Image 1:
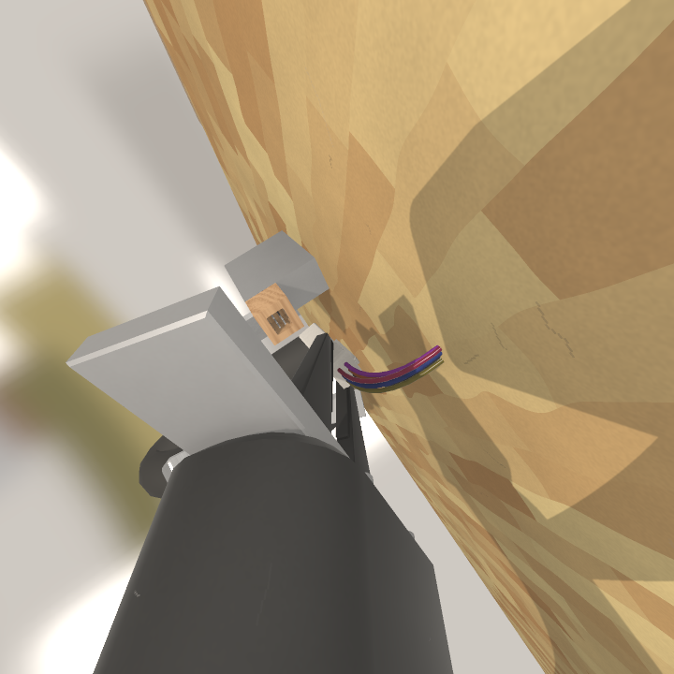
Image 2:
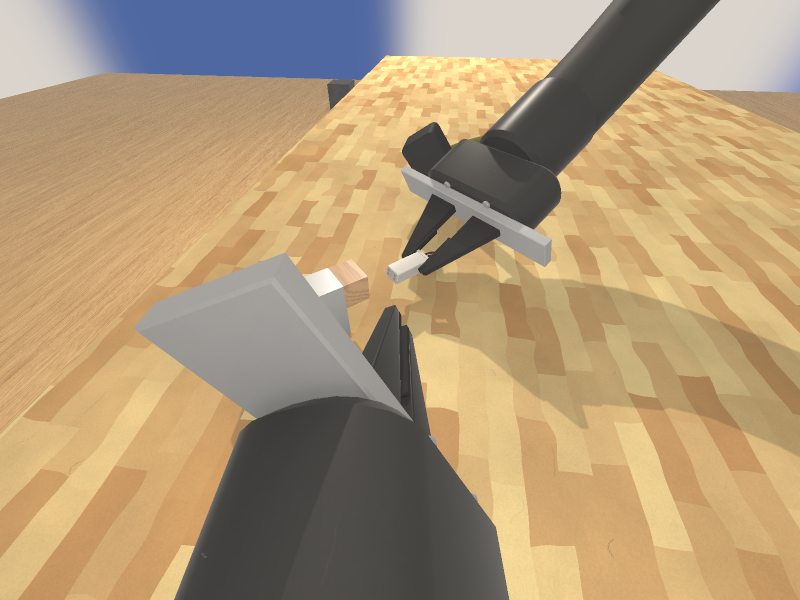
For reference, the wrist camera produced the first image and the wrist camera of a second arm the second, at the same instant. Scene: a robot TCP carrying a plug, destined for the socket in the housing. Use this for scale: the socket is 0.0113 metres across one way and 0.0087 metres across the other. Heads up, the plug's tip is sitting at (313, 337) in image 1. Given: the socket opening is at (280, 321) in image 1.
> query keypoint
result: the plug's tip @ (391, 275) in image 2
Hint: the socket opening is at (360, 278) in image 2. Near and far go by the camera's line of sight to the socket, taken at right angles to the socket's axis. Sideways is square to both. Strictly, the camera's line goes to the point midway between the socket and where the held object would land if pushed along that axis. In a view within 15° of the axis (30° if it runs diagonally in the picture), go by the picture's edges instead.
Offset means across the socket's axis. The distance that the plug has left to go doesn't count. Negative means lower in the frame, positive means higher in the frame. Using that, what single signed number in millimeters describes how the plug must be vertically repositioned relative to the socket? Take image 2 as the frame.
+5.4 mm
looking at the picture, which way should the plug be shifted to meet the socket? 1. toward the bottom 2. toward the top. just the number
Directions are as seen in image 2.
2
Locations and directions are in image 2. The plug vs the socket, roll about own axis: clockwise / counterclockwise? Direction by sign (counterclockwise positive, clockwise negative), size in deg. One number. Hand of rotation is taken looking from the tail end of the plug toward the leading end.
7.2
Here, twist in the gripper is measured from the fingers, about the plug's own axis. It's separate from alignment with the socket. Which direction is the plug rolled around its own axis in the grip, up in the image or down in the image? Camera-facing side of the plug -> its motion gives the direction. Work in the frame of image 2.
Down
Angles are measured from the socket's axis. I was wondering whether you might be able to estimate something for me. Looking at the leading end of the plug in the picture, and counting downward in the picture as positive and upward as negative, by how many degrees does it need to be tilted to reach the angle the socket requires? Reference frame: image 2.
-2.4°
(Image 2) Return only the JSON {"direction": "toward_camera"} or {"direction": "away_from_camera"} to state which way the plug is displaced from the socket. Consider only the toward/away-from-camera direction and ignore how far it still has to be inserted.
{"direction": "away_from_camera"}
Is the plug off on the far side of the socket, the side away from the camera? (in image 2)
Yes
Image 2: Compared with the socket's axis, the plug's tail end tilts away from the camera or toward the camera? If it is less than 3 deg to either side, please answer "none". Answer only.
Away
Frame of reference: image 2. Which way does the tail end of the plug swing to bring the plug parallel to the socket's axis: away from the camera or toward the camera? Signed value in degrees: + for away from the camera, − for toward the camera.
-6.7
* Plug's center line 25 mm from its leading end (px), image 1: (342, 367)
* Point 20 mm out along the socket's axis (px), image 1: (296, 345)
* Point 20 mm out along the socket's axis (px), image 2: (389, 266)
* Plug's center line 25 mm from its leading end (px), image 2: (420, 261)
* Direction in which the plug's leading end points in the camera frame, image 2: [-0.76, 0.42, -0.50]
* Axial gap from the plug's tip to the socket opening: 21.8 mm
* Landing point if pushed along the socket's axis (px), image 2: (361, 288)
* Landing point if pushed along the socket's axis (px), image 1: (294, 312)
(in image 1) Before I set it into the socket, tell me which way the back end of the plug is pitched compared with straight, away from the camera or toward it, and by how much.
Toward the camera by 6.3°
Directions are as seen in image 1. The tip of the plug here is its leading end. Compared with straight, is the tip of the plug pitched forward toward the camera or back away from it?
The tip is pitched back away from the camera.
